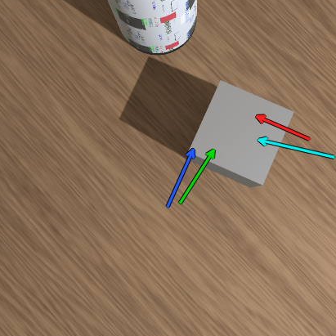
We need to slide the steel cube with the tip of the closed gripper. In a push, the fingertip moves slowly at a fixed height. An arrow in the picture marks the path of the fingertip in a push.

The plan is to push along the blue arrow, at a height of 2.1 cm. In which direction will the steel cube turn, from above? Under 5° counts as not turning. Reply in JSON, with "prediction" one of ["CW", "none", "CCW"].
{"prediction": "CW"}
